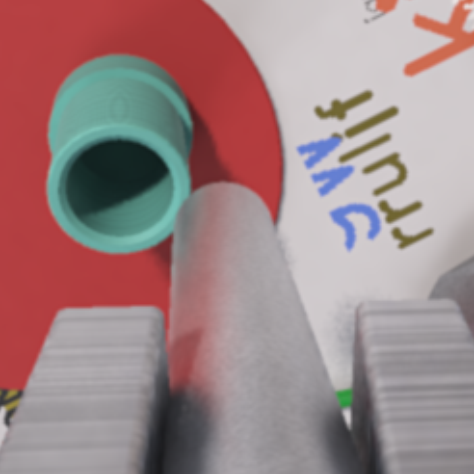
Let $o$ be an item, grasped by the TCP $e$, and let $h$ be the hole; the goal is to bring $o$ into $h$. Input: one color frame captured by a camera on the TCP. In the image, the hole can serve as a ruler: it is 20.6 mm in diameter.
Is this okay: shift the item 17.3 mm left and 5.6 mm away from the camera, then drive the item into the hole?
No. Tilt the item's rear end 2 degrees right and 11 degrees away from the camera, pivoting on its tip. Then make that move, and guide it straight in.
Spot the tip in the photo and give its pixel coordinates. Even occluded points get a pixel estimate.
[222, 227]
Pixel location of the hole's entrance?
[120, 191]
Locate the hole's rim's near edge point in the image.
[114, 141]
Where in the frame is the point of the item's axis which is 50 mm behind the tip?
[240, 337]
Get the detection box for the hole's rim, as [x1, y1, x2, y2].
[65, 141, 174, 239]
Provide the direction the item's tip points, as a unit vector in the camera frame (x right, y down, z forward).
[-0.14, -0.21, 0.97]
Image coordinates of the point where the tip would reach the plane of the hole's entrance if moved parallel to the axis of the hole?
[208, 157]
